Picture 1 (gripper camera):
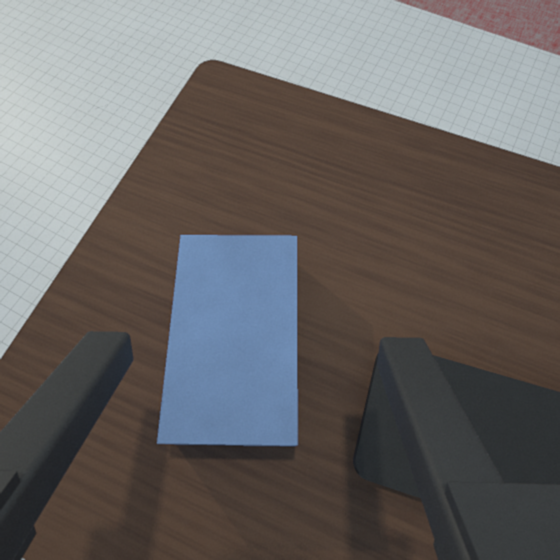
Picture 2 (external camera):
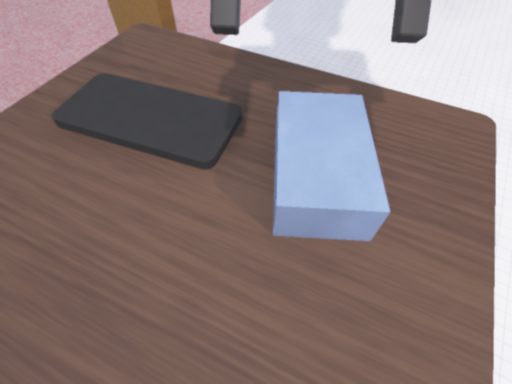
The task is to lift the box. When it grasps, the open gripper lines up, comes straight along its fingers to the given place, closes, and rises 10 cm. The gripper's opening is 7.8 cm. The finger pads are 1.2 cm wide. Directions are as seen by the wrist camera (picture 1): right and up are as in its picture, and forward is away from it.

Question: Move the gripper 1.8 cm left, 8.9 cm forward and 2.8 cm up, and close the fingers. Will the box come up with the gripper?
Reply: Yes.

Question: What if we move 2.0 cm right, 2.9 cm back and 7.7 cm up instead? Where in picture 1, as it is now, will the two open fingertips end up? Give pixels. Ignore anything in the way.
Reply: (170, 60) and (483, 62)

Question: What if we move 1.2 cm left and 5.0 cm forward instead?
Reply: (145, 328) and (323, 331)
